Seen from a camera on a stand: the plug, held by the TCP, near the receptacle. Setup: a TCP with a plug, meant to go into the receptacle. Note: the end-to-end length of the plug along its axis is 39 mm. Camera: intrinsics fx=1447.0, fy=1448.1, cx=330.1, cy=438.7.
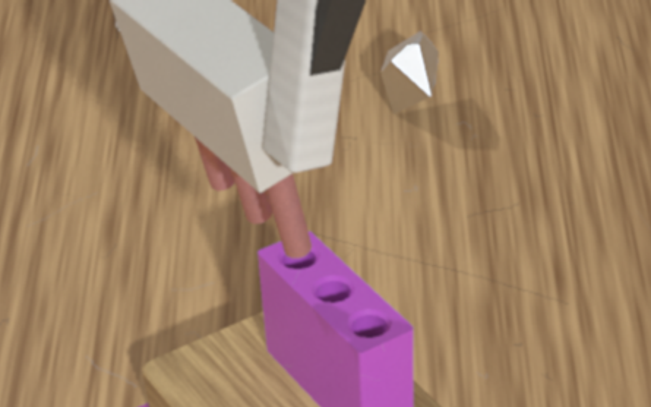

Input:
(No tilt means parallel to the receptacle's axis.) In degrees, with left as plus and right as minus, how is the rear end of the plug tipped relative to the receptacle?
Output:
+9°
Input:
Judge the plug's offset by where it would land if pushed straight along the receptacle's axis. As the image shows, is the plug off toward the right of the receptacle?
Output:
No
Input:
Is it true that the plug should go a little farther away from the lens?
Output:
Yes
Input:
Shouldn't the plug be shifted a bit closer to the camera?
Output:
No
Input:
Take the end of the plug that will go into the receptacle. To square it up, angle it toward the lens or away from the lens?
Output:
Toward the lens
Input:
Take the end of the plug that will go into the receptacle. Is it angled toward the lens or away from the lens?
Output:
Away from the lens
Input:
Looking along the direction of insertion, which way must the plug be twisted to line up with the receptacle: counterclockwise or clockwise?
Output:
clockwise
